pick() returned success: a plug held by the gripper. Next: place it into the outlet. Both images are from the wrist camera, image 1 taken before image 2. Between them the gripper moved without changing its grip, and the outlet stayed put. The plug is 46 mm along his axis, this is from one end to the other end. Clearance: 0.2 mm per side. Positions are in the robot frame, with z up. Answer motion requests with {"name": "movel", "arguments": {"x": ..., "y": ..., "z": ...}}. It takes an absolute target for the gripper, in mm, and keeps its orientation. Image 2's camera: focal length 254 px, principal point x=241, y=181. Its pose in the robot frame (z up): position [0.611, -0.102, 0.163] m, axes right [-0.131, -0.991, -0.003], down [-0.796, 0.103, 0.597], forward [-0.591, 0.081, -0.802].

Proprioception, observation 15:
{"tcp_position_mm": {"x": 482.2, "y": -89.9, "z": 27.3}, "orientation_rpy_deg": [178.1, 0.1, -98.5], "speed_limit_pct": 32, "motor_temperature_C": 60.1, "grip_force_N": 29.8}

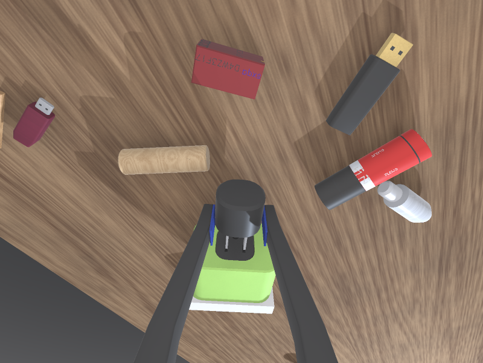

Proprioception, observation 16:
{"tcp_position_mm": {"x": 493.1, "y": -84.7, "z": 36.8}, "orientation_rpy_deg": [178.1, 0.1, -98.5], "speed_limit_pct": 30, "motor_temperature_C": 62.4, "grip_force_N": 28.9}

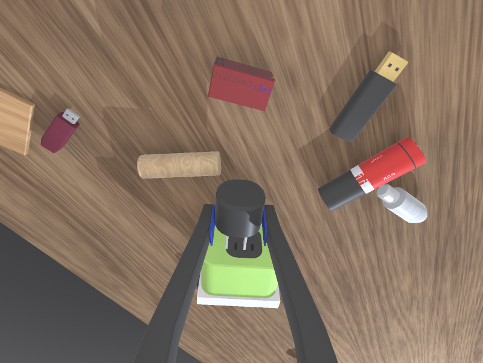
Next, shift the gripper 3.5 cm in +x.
{"name": "movel", "arguments": {"x": 528.1, "y": -84.7, "z": 36.8}}
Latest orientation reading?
[178.1, 0.1, -98.5]
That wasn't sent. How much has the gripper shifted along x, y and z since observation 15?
{"x": 10.9, "y": 5.2, "z": 9.5}
